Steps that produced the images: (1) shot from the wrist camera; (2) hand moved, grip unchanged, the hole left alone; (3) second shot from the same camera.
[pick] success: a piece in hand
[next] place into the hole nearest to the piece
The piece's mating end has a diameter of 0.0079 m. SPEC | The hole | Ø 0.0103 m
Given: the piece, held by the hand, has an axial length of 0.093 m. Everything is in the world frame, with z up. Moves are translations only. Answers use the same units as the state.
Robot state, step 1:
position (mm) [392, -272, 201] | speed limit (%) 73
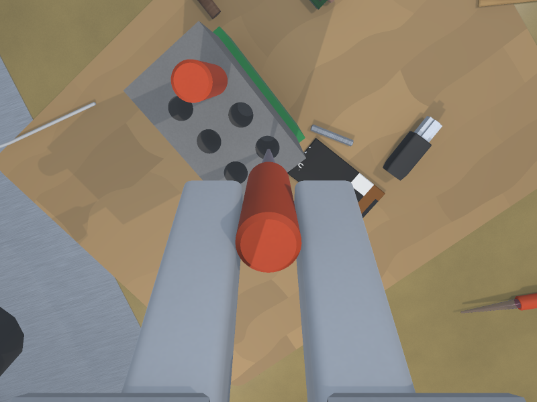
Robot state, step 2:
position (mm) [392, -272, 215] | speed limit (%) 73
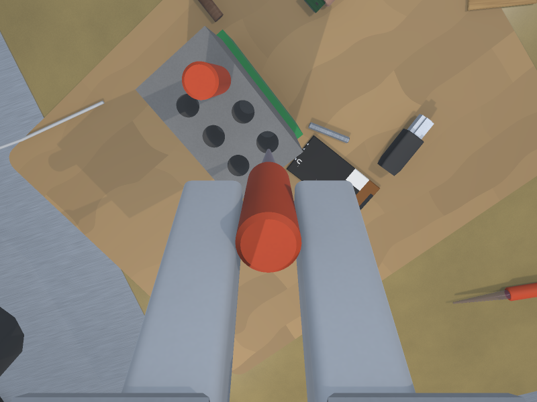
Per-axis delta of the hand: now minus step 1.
[0, 0, 14]
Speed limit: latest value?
73%
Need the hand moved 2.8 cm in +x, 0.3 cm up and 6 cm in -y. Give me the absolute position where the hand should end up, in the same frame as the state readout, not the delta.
[420, -332, 218]
